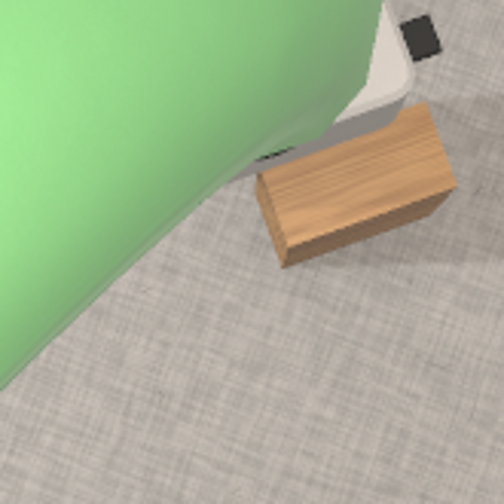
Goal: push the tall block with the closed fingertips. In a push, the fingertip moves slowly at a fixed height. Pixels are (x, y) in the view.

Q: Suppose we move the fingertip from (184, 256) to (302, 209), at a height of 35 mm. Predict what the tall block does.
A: It slides along with almost no turn.
